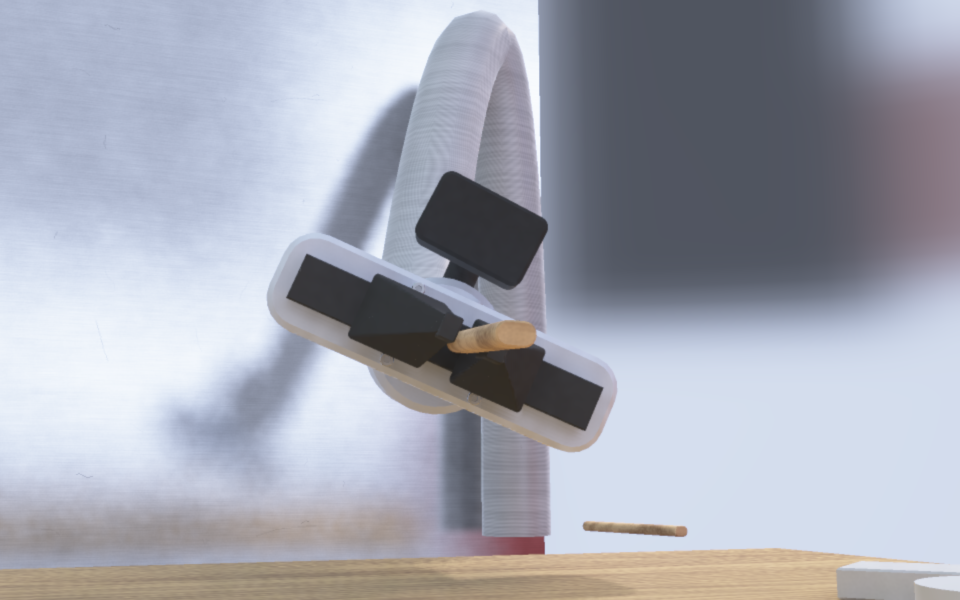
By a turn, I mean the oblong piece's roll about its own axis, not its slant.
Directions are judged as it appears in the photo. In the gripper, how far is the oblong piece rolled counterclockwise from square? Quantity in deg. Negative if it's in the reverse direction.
19.1
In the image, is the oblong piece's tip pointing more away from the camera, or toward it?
toward
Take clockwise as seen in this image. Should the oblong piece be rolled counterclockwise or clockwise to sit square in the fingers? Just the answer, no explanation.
clockwise
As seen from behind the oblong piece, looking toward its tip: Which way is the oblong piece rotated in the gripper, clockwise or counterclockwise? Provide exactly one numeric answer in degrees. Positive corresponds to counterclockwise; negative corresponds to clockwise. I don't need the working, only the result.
-19.1
